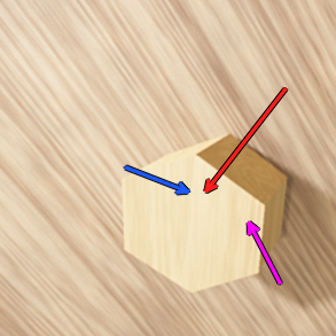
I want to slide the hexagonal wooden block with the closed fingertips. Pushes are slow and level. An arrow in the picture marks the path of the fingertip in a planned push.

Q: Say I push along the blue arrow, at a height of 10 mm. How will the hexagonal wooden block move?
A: It slides along with almost no turn.
